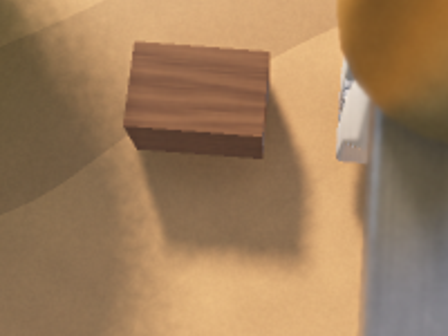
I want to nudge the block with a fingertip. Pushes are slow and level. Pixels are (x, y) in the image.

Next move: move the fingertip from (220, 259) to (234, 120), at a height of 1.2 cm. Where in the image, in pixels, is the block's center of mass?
(200, 102)

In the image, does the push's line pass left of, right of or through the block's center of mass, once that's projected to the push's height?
Right of it

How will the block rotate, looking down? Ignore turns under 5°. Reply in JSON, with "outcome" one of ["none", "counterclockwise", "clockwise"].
{"outcome": "counterclockwise"}
